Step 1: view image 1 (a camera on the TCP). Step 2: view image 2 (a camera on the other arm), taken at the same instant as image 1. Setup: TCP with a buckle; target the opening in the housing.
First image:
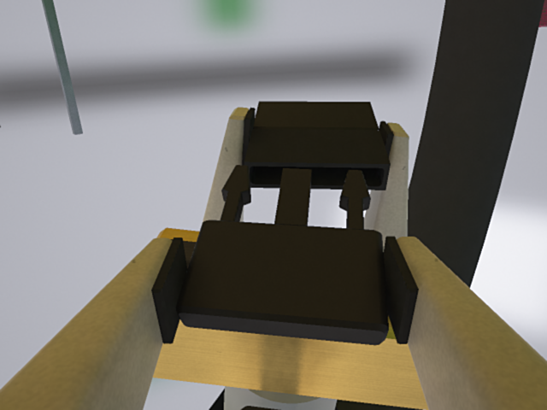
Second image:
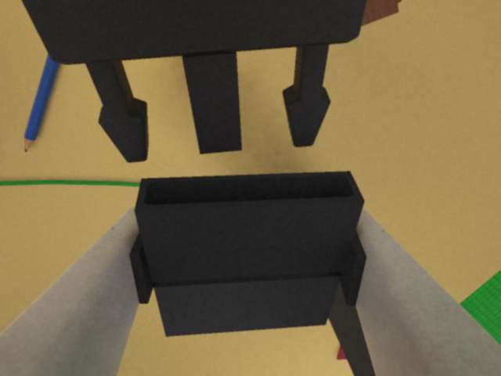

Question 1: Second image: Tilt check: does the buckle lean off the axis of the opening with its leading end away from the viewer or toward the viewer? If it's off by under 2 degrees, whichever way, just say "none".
away
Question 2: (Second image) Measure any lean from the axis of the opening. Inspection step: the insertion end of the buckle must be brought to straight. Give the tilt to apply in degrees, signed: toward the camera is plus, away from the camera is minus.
11°
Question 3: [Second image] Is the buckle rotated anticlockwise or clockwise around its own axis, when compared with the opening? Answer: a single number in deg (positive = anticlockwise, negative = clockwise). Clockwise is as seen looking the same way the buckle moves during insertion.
1
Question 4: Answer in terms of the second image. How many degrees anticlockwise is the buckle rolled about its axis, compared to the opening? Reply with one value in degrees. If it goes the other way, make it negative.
1
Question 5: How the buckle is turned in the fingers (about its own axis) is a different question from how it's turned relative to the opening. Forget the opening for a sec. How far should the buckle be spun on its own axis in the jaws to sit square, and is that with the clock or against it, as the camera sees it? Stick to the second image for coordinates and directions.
2 degrees with the clock
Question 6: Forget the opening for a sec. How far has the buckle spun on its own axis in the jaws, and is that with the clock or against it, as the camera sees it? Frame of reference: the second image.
2 degrees against the clock
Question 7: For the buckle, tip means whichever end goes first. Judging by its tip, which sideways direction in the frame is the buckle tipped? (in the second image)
Right
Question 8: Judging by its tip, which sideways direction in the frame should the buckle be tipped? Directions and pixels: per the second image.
Left
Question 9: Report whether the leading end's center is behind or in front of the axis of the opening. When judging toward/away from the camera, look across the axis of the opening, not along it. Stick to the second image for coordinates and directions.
behind
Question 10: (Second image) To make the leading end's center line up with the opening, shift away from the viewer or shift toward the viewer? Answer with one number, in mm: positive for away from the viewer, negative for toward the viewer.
-4.6
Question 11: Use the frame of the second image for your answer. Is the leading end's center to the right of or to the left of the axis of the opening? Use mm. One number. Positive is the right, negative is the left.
-5.6
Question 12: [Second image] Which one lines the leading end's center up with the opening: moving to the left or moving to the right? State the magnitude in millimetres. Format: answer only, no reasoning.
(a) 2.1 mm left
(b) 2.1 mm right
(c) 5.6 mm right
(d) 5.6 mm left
c
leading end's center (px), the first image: (297, 174)
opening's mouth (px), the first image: (315, 176)
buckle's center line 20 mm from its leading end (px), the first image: (290, 233)
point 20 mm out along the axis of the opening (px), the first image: (317, 220)
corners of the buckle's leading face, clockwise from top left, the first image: (234, 164), (362, 170), (360, 185), (237, 179)
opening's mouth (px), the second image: (250, 189)
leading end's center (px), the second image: (220, 143)
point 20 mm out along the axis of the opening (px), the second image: (254, 89)
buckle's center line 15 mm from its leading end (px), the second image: (211, 72)
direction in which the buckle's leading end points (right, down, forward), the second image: [0.02, 0.62, 0.78]
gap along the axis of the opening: 7.0 mm
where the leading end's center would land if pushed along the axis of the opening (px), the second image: (221, 174)
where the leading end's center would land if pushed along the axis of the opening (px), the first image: (297, 161)
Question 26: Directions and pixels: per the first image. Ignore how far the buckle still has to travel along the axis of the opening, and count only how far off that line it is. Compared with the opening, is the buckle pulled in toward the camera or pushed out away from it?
Pulled in
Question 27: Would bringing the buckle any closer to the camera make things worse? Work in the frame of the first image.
Yes
